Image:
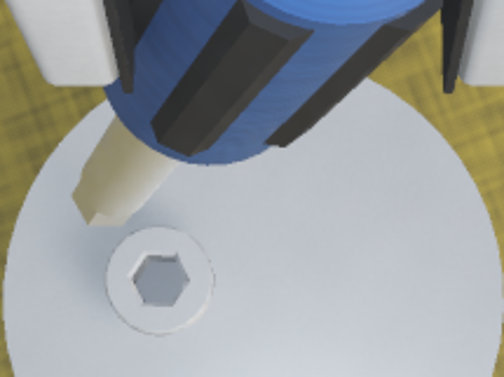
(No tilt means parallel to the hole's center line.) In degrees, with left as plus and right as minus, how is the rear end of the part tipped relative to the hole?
-12°
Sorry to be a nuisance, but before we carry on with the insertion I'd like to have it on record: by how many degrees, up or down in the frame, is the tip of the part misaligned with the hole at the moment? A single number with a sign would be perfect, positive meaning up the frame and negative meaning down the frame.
-2°
